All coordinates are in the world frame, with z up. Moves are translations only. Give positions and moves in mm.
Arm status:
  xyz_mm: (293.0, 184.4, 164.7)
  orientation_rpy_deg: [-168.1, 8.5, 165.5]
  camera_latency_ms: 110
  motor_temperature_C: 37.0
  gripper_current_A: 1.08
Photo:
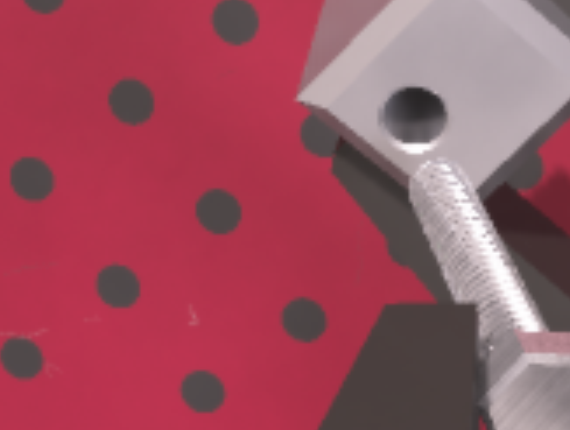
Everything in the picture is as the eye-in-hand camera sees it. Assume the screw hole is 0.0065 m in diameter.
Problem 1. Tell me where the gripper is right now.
(293.0, 184.4, 164.7)
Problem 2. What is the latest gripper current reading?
1.08 A
